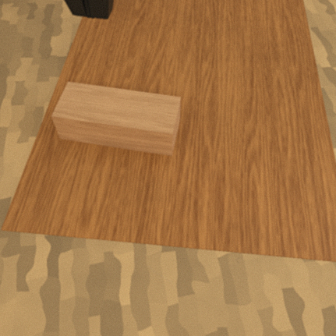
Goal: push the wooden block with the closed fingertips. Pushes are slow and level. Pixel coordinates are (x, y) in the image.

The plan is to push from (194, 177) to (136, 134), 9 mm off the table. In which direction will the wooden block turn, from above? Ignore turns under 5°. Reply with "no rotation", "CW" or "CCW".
CCW
